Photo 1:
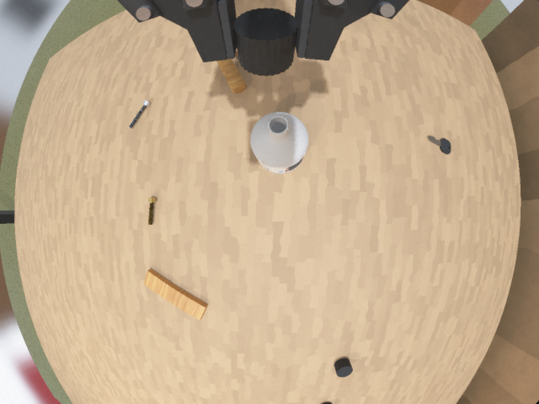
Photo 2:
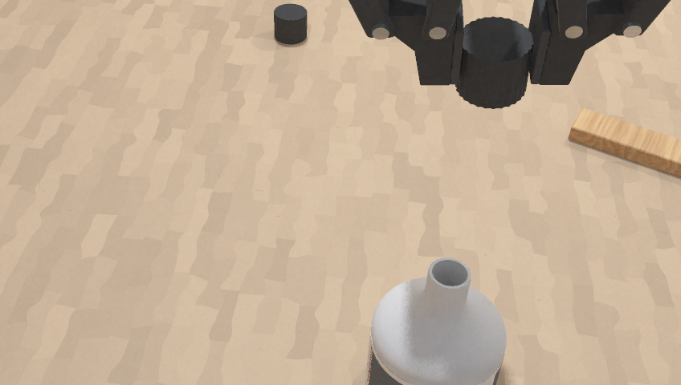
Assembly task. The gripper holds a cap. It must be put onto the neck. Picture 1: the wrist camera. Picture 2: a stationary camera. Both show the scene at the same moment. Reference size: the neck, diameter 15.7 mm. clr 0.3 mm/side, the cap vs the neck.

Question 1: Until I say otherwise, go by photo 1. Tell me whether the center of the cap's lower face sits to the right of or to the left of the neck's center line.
Left

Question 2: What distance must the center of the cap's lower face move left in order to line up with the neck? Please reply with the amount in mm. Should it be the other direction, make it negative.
-2

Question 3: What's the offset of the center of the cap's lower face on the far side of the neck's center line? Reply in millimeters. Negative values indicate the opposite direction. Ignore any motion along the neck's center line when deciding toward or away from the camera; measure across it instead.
-2

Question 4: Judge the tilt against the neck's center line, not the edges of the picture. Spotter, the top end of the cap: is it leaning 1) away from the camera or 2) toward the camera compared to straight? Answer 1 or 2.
1

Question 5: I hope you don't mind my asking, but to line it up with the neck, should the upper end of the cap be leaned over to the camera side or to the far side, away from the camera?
Camera side

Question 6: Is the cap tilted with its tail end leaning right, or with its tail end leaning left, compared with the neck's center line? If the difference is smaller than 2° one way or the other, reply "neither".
Right
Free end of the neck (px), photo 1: [278, 124]
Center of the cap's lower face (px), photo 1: [266, 57]
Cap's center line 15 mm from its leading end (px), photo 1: [265, 27]
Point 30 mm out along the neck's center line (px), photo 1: [276, 106]
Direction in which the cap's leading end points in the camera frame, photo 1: [0.00, 0.13, 0.99]
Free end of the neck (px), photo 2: [449, 272]
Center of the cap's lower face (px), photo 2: [490, 85]
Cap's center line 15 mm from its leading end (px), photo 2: [495, 45]
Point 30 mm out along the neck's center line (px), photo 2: [461, 211]
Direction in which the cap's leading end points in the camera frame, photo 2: [0.04, 0.68, 0.73]
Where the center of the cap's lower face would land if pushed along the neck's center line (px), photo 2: [454, 267]
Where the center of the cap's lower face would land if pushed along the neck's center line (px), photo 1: [275, 128]

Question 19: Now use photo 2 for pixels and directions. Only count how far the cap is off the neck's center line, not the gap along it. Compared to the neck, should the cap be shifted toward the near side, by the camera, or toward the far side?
Toward the near side, 3 mm.

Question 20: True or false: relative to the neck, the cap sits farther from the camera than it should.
True

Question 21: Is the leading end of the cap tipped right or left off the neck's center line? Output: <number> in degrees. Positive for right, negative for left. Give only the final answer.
3.4

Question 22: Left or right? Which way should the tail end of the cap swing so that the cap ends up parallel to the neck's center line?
Right
